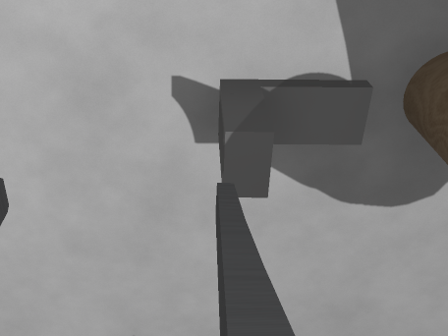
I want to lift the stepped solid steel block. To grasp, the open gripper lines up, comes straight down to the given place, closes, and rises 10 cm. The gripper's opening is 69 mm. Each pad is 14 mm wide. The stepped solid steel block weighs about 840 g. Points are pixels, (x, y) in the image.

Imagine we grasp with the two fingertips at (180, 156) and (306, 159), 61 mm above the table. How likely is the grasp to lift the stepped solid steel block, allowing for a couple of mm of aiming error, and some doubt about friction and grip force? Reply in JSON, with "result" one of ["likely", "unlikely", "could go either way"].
{"result": "could go either way"}
